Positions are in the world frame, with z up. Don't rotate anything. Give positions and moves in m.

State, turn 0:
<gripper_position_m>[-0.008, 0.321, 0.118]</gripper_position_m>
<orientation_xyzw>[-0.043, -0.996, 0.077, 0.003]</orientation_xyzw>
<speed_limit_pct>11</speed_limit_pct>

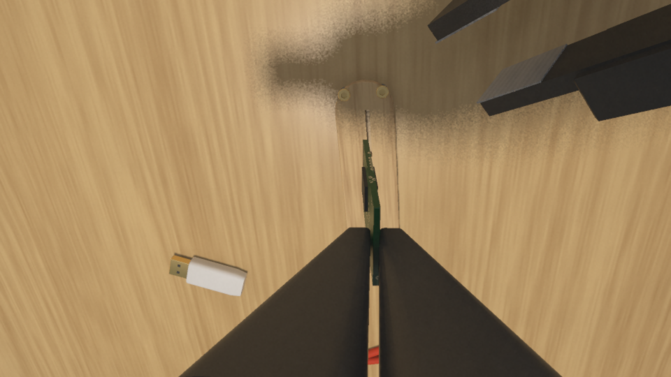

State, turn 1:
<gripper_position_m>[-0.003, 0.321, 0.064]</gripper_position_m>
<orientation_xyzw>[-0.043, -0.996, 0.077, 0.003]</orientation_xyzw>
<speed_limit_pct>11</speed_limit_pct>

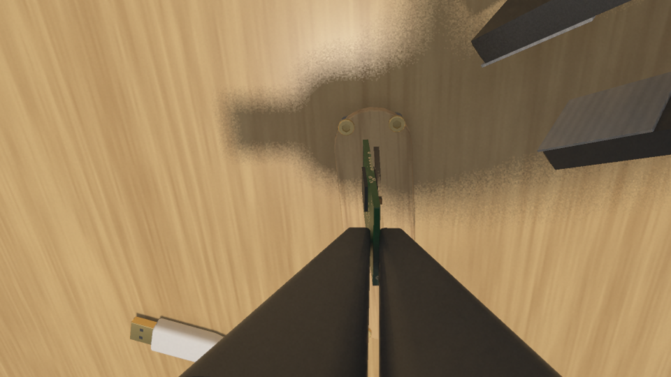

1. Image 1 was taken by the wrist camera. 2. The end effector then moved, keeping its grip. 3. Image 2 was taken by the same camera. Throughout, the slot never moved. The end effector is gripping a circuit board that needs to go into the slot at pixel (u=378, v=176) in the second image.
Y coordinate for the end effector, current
0.321 m
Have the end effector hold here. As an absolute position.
[-0.003, 0.321, 0.064]
